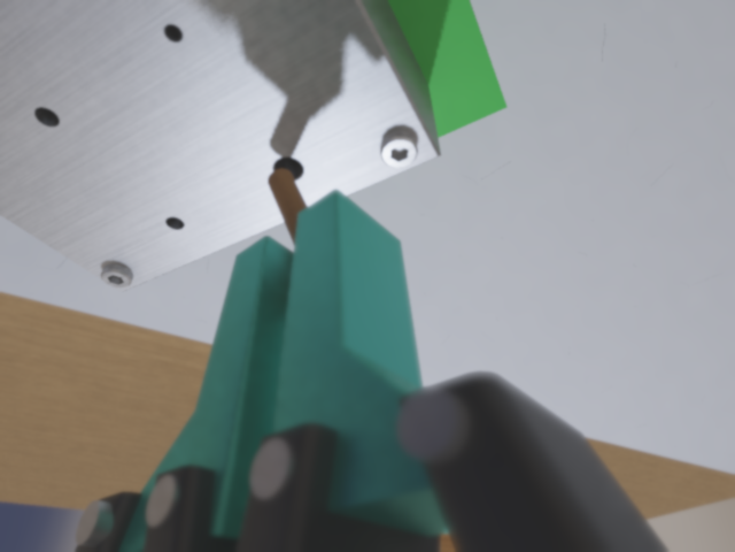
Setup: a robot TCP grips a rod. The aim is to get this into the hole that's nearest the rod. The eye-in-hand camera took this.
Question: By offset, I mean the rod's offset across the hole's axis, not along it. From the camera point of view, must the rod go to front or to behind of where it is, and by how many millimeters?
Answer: To behind, 0.9 mm
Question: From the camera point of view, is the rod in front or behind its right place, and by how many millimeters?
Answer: In front, 0.9 mm
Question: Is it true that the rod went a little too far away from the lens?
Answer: No
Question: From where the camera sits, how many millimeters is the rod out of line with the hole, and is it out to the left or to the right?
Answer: 1.1 mm, to the left
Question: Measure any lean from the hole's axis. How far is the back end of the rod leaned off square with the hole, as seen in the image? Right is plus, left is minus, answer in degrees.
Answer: 20°
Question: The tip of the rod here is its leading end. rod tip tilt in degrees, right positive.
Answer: -20
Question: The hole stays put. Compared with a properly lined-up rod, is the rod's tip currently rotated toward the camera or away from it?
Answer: The tip is rotated 8° away from the camera.
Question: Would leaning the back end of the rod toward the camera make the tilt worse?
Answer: Yes
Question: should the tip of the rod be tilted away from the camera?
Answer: no
